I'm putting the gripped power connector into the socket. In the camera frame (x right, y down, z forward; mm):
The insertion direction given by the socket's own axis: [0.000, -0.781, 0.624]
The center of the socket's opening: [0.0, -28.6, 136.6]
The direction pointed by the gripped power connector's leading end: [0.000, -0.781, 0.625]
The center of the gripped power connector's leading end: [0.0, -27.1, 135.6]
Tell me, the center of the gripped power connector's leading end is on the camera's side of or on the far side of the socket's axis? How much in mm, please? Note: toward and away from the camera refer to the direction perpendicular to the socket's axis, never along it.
0.2 mm to the far side

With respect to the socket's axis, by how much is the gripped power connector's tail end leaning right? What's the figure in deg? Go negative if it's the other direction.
0

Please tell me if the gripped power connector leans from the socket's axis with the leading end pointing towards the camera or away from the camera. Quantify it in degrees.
0°
